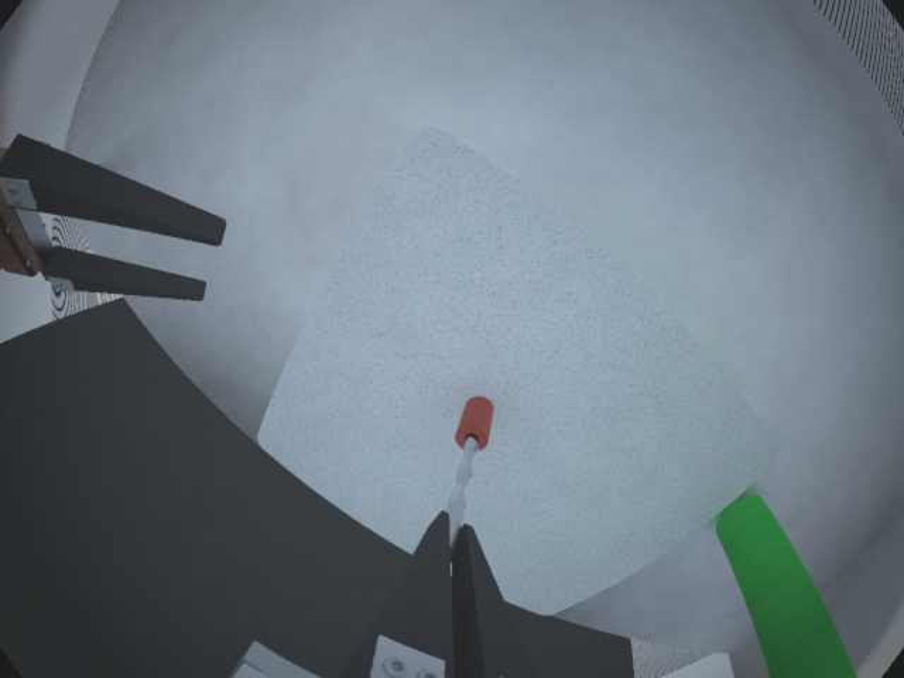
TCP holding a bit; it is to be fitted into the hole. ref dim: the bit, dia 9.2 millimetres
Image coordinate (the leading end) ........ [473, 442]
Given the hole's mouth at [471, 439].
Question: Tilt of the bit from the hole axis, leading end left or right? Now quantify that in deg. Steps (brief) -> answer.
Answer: Leading end at [473, 442]
50 mm back along its center line: [457, 501]
If it were straight, that would be at [458, 499]
The difference has a component of 0.7 px left
At about 2.04 px/mm, that's 0.7 / 2.04 = 0.3 mm
Its tail end leans asin(0.3 / 50) = 0° that way
Answer: 0°

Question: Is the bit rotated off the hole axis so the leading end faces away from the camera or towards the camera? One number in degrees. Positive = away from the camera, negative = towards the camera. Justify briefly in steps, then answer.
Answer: Leading end at [473, 442]
50 mm back along its center line: [457, 501]
If it were straight, that would be at [458, 499]
The difference has a component of 2.4 px away from the camera
At about 1.36 px/mm, that's 2.4 / 1.36 = 1.8 mm
Its tail end leans asin(1.8 / 50) = 2° that way, so its leading end points towards the camera
Answer: -2

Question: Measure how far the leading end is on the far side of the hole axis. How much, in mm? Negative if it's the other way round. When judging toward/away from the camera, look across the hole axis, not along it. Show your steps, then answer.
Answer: Leading end at [473, 442], hole at [471, 439]
Gap along the axis ≈ 7.7 mm
Pushed straight in, it lands at [475, 435]
Its miss has a component of 4.6 px towards the camera
Scale that way ≈ 1.28 px/mm
Offset = 4.6 / 1.28 = 3.6 mm
Answer: -3.6

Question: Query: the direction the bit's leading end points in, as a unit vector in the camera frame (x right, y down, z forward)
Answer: [0.20, -0.34, 0.92]
